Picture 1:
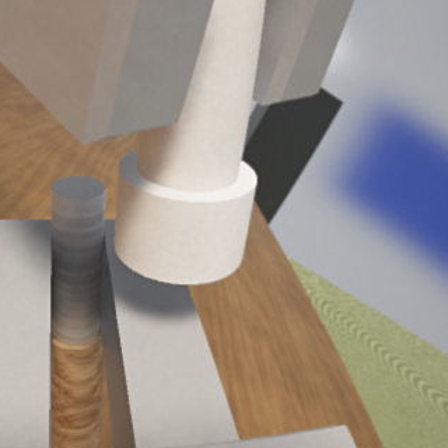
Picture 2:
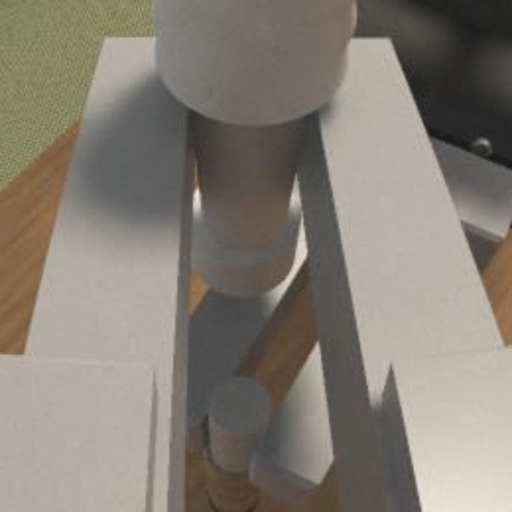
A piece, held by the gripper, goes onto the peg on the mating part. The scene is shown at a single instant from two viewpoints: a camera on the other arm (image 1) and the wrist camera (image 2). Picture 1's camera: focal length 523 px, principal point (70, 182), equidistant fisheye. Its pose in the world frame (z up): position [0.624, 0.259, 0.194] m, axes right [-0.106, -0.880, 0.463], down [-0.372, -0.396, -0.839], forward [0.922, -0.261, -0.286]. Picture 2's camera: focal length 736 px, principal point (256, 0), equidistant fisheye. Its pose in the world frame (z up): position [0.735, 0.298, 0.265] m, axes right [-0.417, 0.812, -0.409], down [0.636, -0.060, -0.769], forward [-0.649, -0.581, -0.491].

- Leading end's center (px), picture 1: (178, 247)
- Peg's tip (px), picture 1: (78, 187)
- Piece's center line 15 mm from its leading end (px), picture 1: (189, 147)
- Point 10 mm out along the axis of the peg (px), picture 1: (78, 134)
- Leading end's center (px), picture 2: (242, 250)
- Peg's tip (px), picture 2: (239, 404)
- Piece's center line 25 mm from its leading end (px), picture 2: (246, 169)
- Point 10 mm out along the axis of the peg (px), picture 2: (240, 385)
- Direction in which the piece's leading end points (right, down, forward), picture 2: [-0.04, 0.74, 0.67]
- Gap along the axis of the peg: 1.9 mm
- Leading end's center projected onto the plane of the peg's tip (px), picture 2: (242, 256)
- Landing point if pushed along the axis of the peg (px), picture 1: (176, 259)
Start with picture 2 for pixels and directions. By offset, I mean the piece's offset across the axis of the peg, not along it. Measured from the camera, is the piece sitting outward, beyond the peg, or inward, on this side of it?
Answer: Outward
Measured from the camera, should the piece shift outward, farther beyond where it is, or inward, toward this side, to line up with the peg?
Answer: Inward
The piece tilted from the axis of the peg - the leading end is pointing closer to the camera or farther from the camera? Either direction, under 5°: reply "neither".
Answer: neither
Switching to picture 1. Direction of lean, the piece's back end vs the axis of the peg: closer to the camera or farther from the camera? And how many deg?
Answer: 0°
